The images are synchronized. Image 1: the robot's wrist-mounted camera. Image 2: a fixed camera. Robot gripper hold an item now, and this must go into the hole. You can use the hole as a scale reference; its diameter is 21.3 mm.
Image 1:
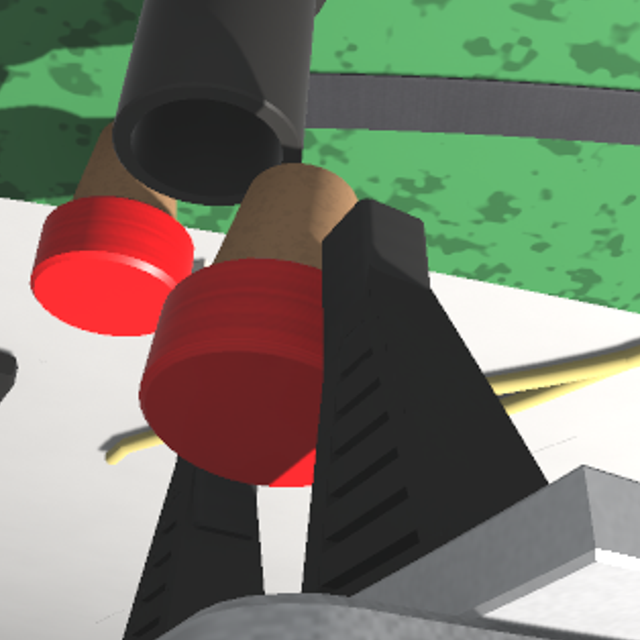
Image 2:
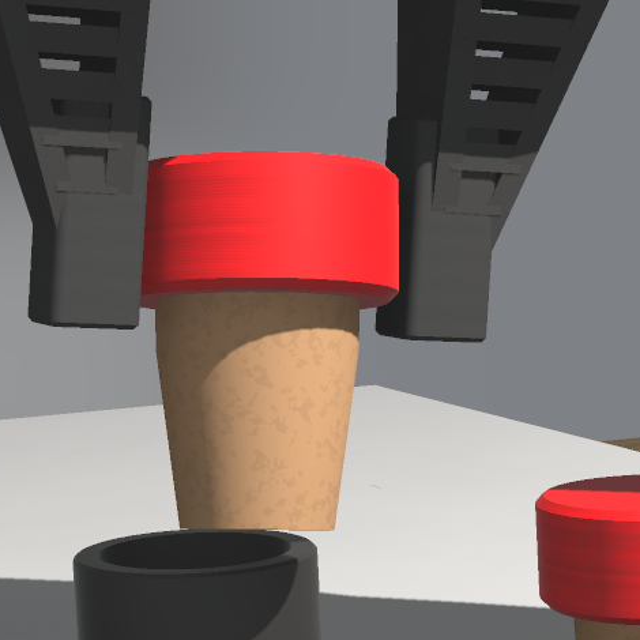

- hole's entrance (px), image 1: (206, 150)
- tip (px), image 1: (302, 206)
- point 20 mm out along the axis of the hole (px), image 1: (187, 270)
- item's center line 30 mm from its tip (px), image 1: (269, 374)
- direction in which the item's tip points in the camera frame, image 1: [0.13, -0.79, 0.59]
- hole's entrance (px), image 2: (194, 550)
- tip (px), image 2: (256, 529)
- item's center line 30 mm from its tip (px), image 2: (256, 242)
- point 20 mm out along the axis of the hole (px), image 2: (184, 369)
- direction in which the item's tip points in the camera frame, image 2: [-0.01, 0.99, -0.10]
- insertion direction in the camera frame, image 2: [0.06, 1.00, 0.08]
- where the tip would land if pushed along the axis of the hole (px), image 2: (259, 570)
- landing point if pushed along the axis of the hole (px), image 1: (304, 182)

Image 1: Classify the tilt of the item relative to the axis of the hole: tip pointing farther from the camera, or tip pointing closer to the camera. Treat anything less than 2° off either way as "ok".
farther

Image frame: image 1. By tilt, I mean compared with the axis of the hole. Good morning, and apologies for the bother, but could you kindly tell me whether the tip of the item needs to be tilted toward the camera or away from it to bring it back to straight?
Toward

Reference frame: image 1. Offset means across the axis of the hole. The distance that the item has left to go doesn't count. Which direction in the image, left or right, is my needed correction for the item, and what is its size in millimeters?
Left, 14 mm

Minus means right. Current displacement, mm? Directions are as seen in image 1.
-14 mm

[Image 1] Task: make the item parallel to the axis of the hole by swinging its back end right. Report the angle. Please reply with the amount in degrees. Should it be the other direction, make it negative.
5

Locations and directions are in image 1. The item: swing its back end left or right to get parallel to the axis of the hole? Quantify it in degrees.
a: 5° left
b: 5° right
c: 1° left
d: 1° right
b

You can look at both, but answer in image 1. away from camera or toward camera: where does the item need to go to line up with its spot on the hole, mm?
toward camera, 5 mm

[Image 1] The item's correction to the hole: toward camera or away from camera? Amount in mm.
Toward camera, 5 mm.
